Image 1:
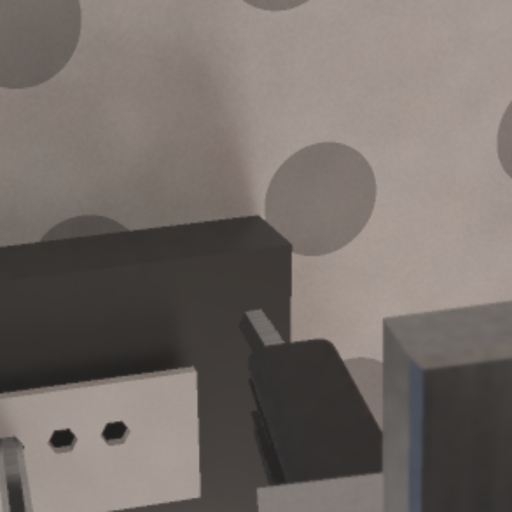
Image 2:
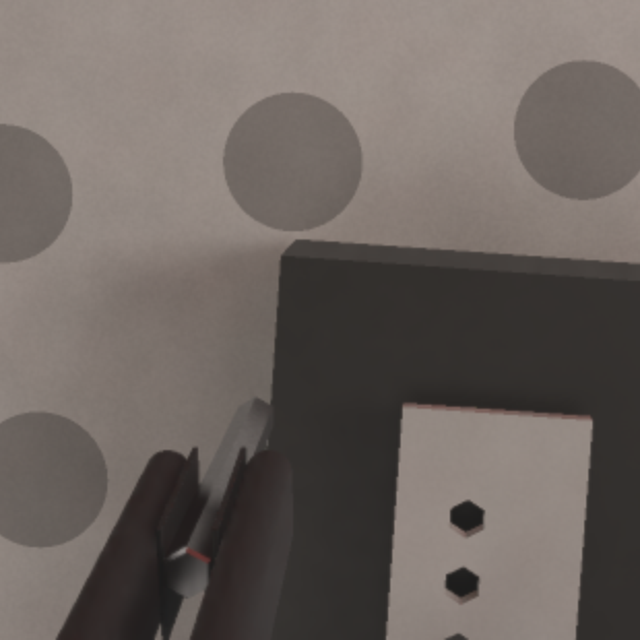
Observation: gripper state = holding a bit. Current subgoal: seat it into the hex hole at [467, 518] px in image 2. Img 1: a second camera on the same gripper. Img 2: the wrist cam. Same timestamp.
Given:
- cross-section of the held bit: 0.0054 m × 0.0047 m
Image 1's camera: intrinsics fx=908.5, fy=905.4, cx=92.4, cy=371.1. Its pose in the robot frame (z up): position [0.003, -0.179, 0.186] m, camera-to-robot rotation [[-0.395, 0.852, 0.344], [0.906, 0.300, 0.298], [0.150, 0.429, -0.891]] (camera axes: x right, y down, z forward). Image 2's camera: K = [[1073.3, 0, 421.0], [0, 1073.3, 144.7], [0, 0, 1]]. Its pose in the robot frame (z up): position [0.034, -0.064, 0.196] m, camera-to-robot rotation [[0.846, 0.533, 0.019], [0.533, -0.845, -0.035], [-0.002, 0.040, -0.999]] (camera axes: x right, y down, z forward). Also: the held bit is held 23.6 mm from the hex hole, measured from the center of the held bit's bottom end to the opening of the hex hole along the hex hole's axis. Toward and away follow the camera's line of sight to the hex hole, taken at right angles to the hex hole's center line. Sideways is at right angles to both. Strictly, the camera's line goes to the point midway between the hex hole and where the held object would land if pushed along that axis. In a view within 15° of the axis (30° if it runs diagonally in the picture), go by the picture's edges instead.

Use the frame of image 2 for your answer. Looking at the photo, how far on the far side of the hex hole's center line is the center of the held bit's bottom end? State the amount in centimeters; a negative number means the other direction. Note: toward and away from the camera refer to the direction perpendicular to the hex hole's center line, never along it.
-1.91
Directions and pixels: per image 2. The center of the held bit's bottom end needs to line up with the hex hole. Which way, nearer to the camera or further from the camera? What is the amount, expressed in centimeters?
further, 1.91 cm
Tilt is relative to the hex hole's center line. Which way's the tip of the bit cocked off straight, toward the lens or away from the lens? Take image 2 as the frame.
Toward
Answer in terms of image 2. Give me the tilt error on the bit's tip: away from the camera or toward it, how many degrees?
Toward the camera, 4°
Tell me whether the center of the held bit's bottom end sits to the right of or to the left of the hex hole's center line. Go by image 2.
left
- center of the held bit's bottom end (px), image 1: (253,322)
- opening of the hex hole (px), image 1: (115,433)
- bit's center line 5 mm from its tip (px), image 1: (260,334)
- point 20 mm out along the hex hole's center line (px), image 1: (134,486)
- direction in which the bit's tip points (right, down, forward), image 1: [-0.08, -0.44, 0.89]
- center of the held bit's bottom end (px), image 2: (256,414)
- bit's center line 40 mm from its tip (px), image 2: (193,560)
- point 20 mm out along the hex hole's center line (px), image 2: (472,574)
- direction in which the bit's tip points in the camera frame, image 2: [0.01, -0.11, 0.99]
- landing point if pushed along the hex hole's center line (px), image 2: (279,371)
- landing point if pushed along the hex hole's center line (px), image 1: (215,275)
